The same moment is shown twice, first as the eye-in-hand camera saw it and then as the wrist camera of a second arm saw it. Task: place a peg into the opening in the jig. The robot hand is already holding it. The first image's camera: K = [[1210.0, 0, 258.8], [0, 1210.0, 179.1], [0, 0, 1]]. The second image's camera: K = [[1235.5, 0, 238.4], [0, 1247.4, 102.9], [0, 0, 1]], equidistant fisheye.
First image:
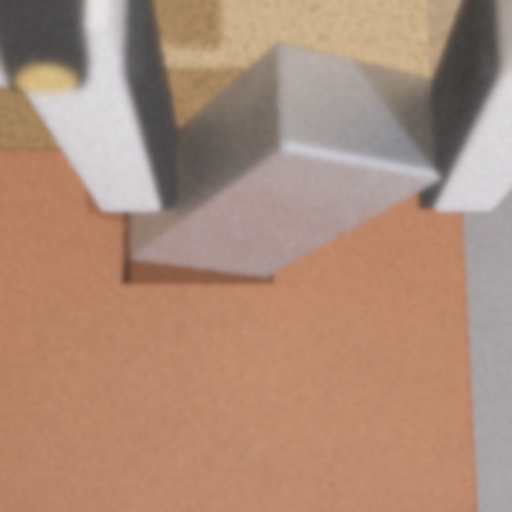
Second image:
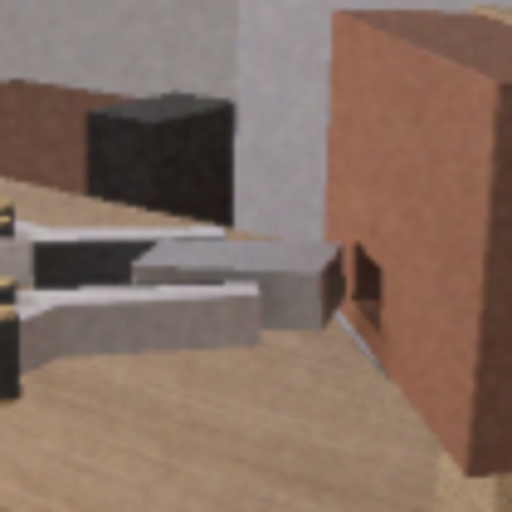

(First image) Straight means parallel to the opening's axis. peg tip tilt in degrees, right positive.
-28

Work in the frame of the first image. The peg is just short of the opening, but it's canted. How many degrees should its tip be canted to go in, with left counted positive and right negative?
-28°

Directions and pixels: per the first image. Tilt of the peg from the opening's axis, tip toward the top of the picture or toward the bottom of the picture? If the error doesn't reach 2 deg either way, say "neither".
down

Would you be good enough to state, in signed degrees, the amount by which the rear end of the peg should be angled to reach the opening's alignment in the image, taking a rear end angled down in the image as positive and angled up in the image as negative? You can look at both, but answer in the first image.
+5°

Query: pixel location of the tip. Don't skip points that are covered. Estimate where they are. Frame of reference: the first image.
(197, 225)

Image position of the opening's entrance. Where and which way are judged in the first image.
(198, 236)

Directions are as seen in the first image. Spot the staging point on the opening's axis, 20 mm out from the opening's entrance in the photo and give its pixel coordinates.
(190, 196)

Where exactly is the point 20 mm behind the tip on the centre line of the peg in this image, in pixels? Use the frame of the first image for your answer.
(269, 174)

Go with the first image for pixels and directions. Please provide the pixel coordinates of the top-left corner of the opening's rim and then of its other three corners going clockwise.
(124, 189), (273, 189), (273, 284), (120, 284)

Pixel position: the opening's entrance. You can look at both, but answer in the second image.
(367, 286)

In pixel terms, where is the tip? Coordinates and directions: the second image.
(334, 286)

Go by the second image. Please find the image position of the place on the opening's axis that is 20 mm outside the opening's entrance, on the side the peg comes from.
(271, 290)

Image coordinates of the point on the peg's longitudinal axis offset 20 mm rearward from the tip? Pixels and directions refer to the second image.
(240, 282)

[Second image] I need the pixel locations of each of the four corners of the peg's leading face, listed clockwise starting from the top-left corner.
(343, 246), (345, 297), (325, 328), (322, 274)

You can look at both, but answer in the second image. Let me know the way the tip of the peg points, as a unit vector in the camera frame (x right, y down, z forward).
[0.95, 0.00, -0.31]

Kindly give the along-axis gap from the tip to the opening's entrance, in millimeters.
6.8

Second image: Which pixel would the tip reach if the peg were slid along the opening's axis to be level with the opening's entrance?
(366, 284)

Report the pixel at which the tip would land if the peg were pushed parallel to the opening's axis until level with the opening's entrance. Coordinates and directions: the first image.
(200, 237)

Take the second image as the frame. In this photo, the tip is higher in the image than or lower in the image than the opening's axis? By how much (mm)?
0.3 mm higher
